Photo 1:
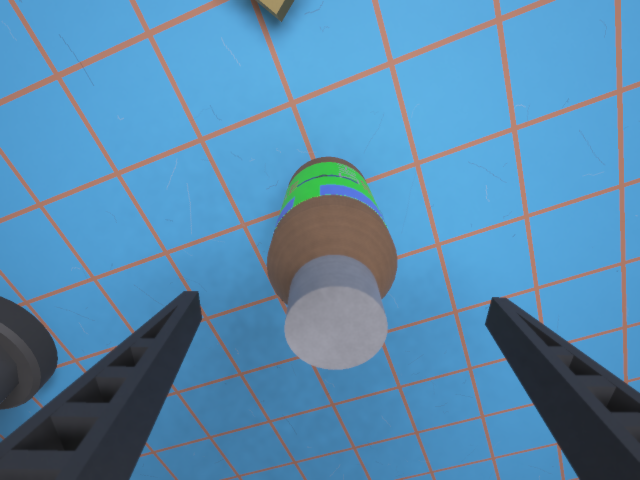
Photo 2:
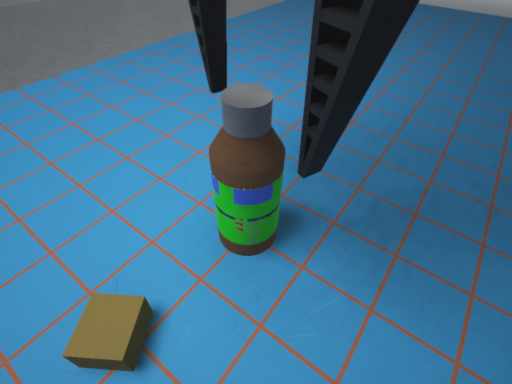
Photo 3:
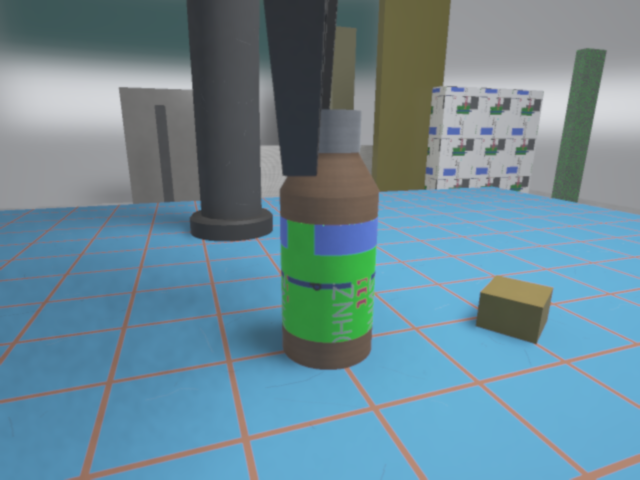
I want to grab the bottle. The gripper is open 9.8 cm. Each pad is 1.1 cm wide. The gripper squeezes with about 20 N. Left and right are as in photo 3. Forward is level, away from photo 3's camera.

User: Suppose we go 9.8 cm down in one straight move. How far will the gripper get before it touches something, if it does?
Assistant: About 9.4 cm
